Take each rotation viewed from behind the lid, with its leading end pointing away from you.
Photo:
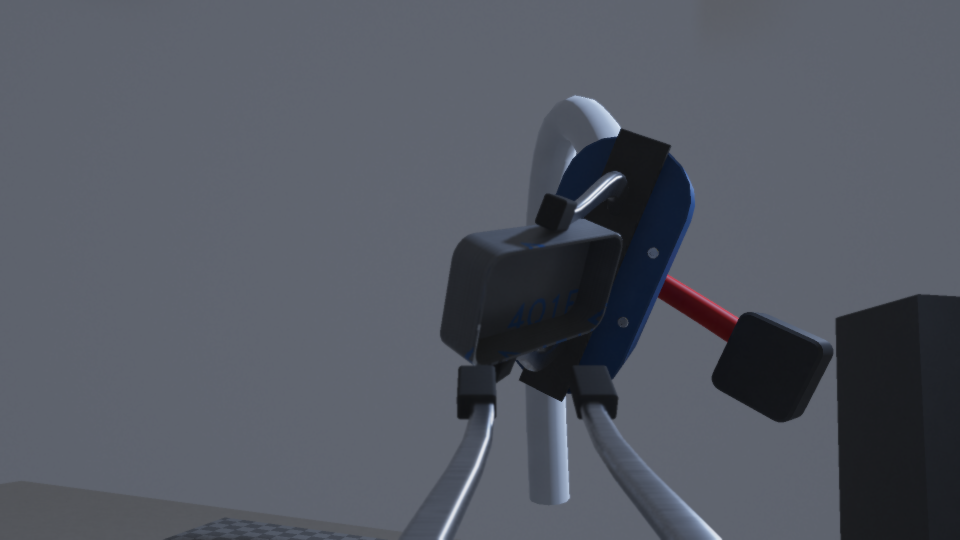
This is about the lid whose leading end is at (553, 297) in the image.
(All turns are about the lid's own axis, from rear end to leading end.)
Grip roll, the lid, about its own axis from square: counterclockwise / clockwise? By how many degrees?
14° clockwise
